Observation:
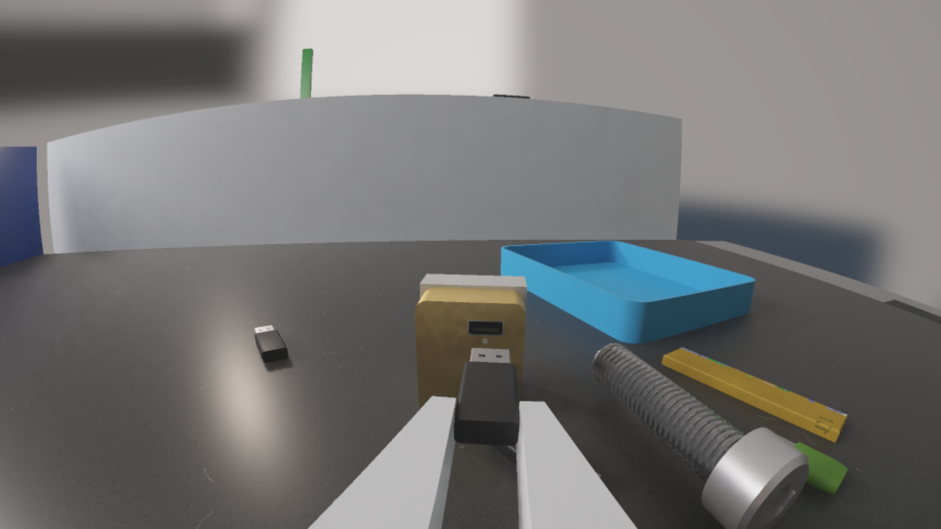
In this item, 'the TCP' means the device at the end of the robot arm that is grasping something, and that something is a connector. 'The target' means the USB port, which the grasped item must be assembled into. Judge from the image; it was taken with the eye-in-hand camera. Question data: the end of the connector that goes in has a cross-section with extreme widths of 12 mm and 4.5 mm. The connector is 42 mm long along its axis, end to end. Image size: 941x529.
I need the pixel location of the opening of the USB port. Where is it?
(485, 328)
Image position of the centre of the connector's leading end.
(490, 354)
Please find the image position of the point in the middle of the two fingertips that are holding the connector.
(487, 419)
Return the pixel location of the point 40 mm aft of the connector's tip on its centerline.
(486, 427)
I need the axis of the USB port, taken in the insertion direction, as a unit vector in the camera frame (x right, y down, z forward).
[0.06, -0.22, 0.97]
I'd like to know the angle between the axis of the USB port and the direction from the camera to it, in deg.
22 degrees
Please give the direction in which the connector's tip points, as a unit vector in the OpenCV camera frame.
[0.06, -0.22, 0.97]
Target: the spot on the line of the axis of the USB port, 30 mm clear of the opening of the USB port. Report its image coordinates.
(482, 364)
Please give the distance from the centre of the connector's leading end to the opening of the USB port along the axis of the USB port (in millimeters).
23 mm
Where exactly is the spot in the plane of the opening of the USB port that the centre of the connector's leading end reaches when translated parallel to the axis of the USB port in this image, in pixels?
(491, 328)
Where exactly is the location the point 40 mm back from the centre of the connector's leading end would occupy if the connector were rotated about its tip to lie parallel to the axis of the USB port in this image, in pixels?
(486, 427)
